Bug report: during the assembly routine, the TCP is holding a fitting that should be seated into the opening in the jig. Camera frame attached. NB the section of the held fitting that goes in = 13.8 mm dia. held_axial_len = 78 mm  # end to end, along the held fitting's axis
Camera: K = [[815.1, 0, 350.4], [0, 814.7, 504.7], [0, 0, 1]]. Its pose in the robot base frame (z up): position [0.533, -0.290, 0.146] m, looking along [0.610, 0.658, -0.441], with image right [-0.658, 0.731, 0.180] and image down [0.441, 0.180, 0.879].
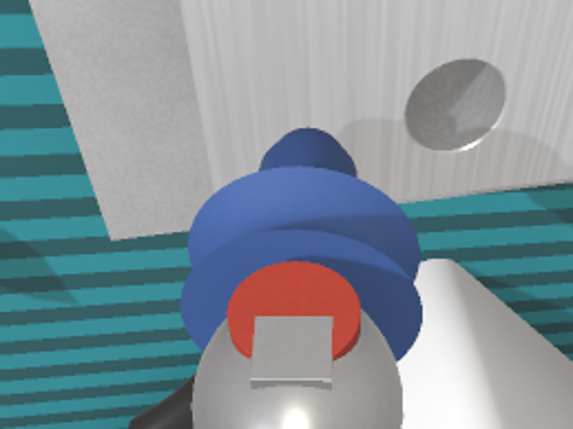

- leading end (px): [309, 157]
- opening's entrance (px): [456, 109]
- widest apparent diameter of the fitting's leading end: 69 px
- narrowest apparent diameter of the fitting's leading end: 56 px
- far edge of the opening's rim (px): [463, 148]
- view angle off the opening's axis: 41 degrees
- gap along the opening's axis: 9.8 mm
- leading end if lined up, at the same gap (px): [471, 152]
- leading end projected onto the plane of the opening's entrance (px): [298, 111]
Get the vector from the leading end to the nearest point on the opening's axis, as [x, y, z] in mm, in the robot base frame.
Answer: [-14.1, 20.0, 0.0]
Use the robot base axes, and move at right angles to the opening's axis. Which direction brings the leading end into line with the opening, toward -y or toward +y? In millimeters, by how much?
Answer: 20.0 mm +y
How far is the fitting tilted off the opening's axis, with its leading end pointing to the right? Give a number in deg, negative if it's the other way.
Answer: +10
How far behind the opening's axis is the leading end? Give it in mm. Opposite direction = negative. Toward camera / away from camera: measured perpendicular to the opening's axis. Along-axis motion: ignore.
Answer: -9.5
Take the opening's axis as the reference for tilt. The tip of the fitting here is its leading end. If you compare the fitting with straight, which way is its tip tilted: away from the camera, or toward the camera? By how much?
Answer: Away from the camera, 3 degrees
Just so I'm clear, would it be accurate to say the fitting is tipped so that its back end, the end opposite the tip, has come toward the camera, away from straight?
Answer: Yes
